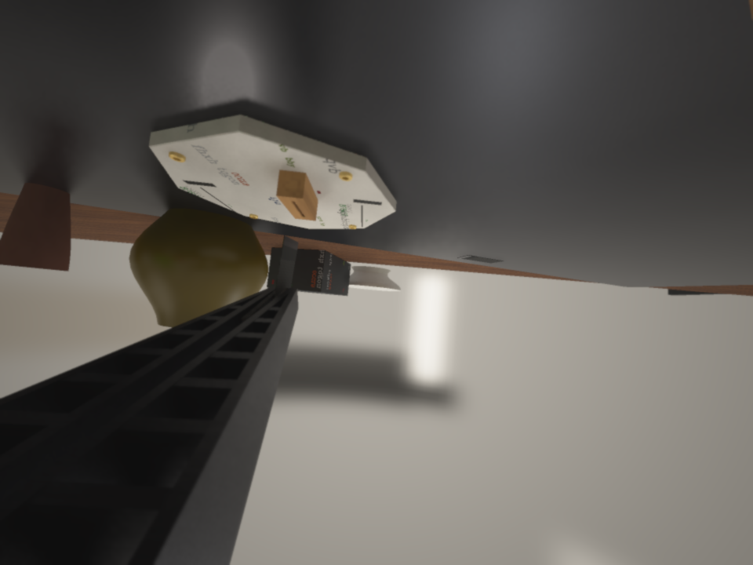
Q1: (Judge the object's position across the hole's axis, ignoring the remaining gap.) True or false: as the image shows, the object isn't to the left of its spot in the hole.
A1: False
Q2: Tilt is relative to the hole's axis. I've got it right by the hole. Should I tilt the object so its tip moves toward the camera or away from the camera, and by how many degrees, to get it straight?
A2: Tip away from the camera, 5°
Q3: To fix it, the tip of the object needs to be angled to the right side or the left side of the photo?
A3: It needs to be angled to the left side.
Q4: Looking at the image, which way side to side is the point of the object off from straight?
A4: Right
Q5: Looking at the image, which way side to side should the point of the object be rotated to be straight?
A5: Left
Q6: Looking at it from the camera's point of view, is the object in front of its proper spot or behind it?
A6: behind
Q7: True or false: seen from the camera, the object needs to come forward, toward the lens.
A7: True
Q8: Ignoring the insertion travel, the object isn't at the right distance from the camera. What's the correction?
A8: Bring it closer to the camera.
